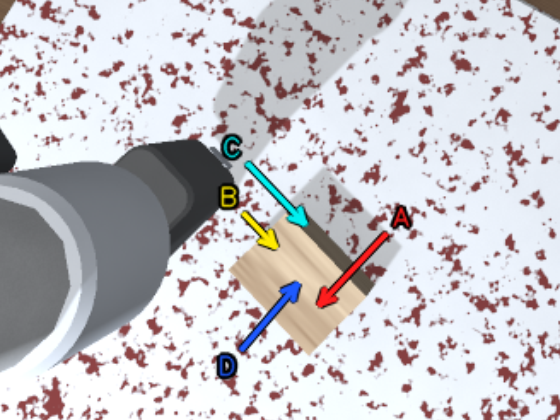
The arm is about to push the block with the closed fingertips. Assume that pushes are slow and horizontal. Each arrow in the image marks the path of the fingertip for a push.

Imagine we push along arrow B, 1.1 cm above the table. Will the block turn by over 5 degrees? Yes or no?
No
